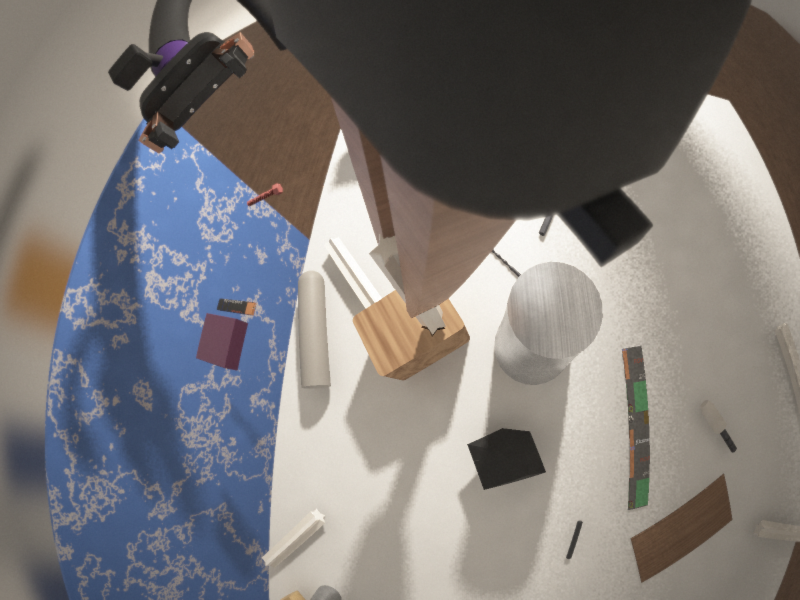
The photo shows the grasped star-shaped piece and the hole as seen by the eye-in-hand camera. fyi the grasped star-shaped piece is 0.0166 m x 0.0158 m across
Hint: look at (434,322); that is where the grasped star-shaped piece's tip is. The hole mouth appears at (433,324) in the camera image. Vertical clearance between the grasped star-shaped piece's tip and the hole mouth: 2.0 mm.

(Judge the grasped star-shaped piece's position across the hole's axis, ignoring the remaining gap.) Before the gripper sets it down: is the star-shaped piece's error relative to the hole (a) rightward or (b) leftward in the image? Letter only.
a
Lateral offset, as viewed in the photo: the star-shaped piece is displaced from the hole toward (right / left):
Right
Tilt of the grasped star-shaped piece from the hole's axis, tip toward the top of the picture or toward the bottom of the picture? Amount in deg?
Down, 6°
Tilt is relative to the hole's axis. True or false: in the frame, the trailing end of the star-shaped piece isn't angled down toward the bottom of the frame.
True
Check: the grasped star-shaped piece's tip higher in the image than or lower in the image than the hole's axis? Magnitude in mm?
Higher, 0.6 mm
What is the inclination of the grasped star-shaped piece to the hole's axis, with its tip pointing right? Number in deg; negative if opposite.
1
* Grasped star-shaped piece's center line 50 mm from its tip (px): (415,291)
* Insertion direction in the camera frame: [0.29, 0.30, 0.91]
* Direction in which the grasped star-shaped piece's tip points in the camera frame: [0.30, 0.39, 0.87]
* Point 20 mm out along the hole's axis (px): (427,316)
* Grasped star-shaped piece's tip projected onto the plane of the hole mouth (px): (435,323)
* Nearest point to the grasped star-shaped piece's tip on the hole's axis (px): (432,323)
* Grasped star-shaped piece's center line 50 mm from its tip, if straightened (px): (416,300)
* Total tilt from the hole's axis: 6°
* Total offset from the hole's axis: 1.3 mm
